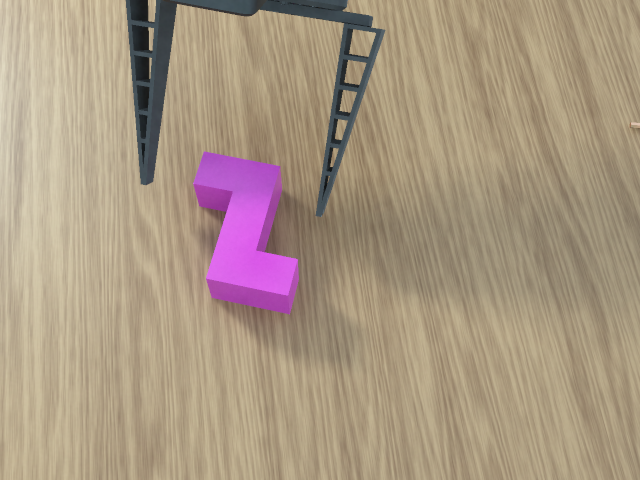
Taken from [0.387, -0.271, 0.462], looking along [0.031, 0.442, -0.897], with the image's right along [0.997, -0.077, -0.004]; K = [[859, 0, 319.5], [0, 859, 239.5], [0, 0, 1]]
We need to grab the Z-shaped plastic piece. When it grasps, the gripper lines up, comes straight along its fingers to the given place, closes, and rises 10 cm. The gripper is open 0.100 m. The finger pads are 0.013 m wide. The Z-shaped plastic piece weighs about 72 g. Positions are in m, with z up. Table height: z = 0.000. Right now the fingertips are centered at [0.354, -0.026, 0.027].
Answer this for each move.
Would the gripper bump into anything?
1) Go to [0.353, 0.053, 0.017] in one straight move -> No
